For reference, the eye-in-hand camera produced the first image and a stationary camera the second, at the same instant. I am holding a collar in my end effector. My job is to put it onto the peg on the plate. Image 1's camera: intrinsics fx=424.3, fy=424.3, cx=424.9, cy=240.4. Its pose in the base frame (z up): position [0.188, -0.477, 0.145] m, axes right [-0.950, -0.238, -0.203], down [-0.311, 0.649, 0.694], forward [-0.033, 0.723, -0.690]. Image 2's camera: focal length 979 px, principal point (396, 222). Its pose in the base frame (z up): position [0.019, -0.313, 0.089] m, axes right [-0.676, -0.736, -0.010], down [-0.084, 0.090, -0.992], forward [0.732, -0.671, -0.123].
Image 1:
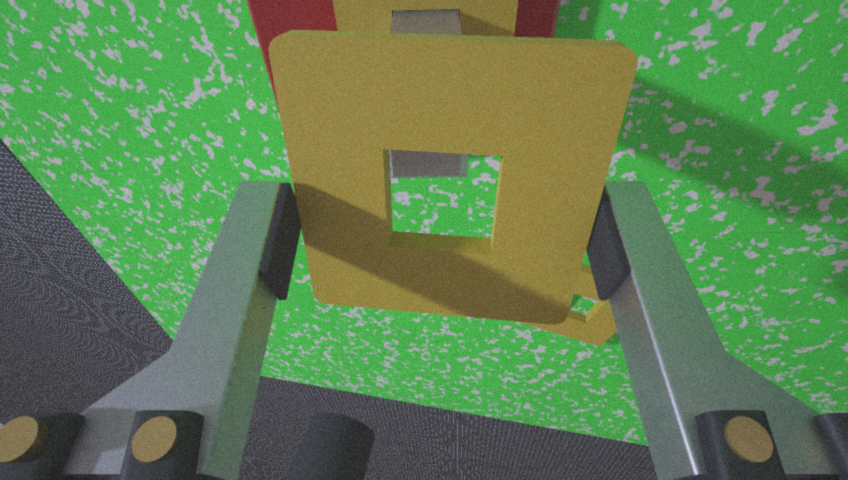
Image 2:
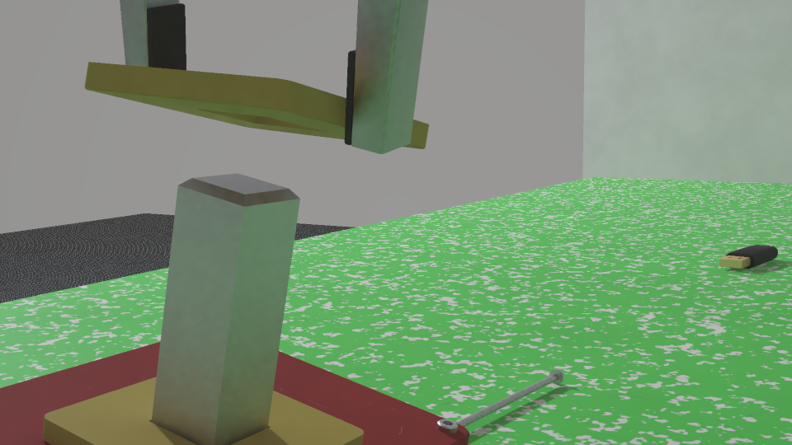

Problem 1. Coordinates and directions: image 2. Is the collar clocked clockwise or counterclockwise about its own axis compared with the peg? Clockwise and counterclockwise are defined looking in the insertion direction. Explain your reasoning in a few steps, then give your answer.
Across its leading end, its midline runs from (171, 109) to (363, 132)
Matched to the peg, that would run from (169, 109) to (365, 133)
So it's rolled about 2° clockwise
So: Clockwise
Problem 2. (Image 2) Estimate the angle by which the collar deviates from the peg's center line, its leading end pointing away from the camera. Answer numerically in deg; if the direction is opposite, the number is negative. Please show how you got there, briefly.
If it were straight, the collar would be seen about 82° from end-on
It's seen about 94° from end-on
Its tail end leans 94 - 82 = 12° farther from the camera, so its leading end points closer to the camera
So: -12
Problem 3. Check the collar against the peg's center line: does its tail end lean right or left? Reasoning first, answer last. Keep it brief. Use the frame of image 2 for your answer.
Leading end at (261, 120)
10 mm back along its center line: (269, 71)
If it were straight, that would be at (267, 71)
The difference has a component of 1.5 px right
At about 4.99 px/mm, that's 1.5 / 4.99 = 0.3 mm
Its tail end leans asin(0.3 / 10) = 2° that way, so its leading end points left
So: Right
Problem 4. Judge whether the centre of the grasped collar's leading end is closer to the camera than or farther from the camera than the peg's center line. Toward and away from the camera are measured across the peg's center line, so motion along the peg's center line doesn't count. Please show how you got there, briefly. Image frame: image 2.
Image 2: leading end at (261, 120), peg at (241, 183)
Image 1: leading end at (443, 190), peg at (425, 147)
Let g be the gap along the axis, d the offset away from image 2's camera, and s the offset to the right in image 2
s ≈ 2.4 mm
In image 2 it looks 13.2 mm out along the axis: 0.98 g + 0.21 d = 13.2
In image 1 it looks 7.5 mm out along the axis: 0.54 g - 0.64 d - 0.56 s = 7.5
Solving: g = 13.9 mm, d = -2.1 mm
So: Closer
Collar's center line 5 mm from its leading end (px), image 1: (440, 204)
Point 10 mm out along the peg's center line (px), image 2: (247, 136)
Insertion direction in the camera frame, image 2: [-0.16, 0.96, 0.22]
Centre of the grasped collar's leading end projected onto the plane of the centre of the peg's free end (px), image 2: (252, 187)
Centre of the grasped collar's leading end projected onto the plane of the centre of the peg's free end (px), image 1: (441, 147)
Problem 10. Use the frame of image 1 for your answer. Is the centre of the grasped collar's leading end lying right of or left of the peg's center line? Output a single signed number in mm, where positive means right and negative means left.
3.2
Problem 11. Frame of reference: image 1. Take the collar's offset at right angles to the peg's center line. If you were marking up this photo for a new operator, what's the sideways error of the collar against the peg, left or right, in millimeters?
Right, 3.2 mm
